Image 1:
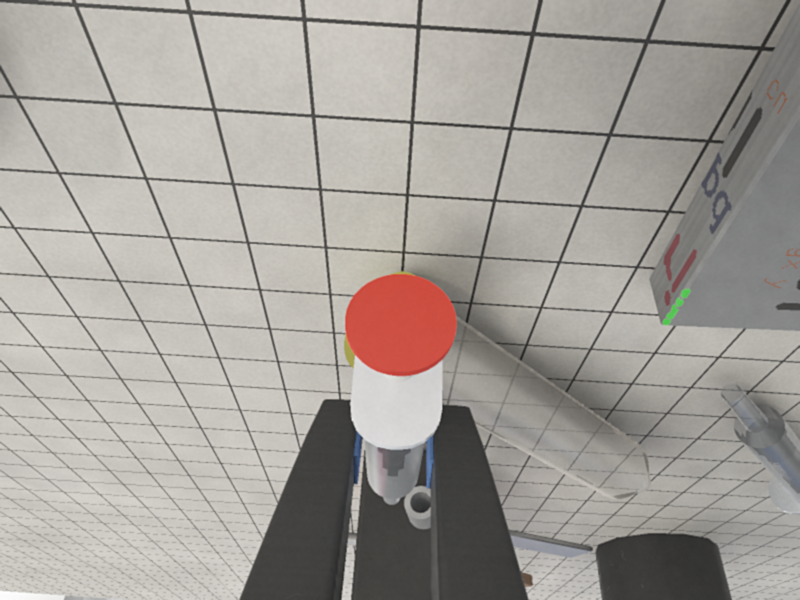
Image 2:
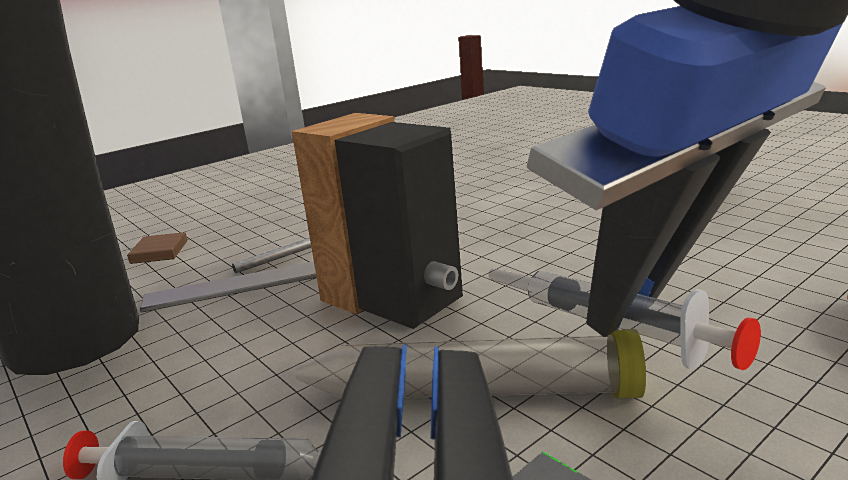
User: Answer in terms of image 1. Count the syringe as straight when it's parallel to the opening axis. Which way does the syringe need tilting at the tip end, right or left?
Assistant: Right
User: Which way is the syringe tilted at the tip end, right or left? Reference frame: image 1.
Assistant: Left
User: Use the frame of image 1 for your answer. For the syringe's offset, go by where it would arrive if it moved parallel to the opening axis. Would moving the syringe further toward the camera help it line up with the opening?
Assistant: No
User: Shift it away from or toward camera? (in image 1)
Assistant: Away
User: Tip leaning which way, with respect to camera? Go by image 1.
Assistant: Away from the camera.
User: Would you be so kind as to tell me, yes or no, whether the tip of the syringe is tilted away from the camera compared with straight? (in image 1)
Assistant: Yes
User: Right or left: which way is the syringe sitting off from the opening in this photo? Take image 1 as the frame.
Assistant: left
